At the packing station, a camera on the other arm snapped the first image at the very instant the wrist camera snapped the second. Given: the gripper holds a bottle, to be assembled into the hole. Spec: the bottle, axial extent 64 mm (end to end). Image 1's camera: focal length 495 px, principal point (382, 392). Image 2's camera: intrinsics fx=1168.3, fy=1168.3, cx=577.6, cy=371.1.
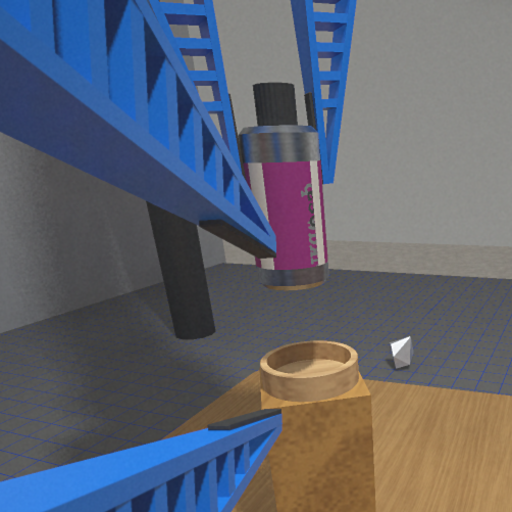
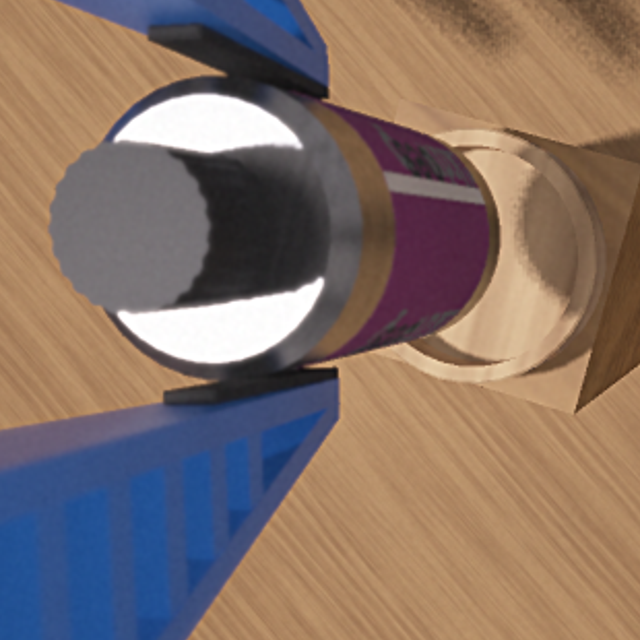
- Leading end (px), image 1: (294, 282)
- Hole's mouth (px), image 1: (309, 357)
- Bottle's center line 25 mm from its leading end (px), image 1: (287, 213)
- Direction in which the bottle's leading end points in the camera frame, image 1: [0.03, 0.90, 0.44]
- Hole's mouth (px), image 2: (469, 257)
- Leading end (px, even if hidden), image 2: (404, 236)
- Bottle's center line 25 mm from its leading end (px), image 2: (329, 233)
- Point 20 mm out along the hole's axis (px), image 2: (430, 258)
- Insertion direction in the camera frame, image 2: [0.18, -0.10, 0.98]
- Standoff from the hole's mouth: 3.08 cm
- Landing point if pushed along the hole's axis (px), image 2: (469, 238)
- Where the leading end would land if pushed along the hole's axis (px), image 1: (302, 358)

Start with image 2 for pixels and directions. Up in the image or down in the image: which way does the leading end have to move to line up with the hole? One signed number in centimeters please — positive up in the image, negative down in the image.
-0.29

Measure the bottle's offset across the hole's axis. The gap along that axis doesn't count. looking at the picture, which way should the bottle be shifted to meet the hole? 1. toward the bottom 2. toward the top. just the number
1

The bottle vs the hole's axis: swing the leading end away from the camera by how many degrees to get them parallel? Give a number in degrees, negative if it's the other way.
0
